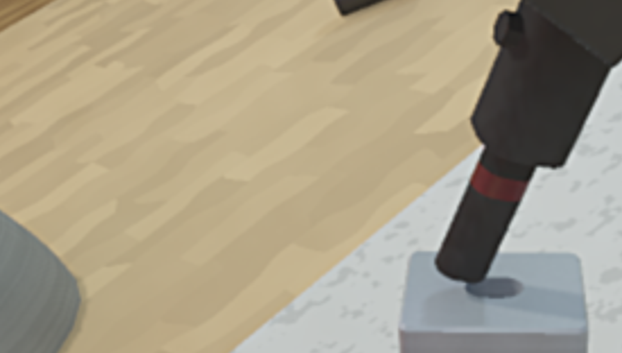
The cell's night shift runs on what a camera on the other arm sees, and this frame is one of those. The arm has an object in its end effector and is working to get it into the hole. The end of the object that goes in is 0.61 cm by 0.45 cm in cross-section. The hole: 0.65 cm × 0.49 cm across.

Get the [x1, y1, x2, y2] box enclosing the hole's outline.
[465, 276, 523, 298]

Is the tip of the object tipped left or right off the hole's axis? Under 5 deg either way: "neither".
left

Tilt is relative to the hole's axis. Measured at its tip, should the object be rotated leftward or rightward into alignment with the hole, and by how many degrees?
Rightward, 21°

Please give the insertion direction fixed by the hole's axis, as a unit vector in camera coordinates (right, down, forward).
[-0.02, 0.89, 0.46]

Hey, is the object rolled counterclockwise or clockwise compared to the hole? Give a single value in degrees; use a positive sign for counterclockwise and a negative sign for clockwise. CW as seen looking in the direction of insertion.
+17

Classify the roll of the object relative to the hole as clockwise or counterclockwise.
counterclockwise

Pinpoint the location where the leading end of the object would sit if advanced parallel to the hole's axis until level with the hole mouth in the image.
(459, 286)

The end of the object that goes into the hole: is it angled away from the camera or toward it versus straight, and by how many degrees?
Away from the camera, 8°

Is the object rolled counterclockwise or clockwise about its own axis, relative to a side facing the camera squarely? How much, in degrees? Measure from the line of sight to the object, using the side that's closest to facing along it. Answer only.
counterclockwise, 27 deg

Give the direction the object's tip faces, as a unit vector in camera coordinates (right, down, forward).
[-0.37, 0.76, 0.53]

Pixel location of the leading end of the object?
(459, 269)

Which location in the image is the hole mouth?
(494, 287)
